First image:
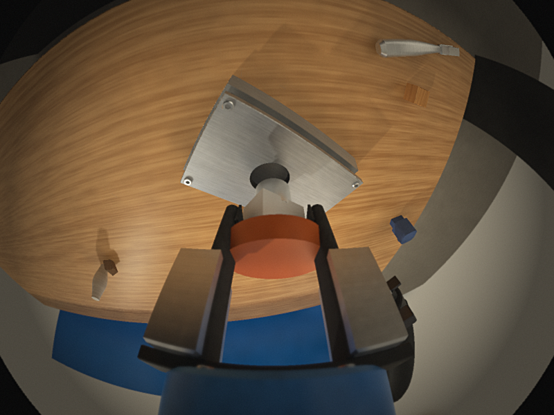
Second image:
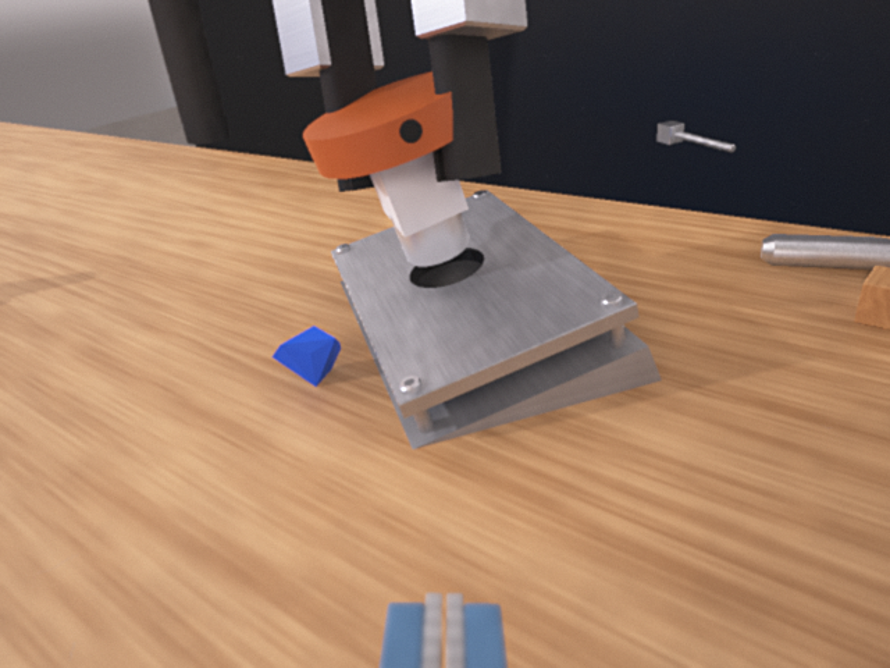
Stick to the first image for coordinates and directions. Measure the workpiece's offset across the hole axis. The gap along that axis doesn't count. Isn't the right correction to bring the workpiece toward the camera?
Yes
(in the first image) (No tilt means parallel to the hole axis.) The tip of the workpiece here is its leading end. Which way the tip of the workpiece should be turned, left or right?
It should be turned to the left.
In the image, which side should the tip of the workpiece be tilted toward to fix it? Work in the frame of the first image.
Left
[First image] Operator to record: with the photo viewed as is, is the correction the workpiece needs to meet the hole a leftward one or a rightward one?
Leftward
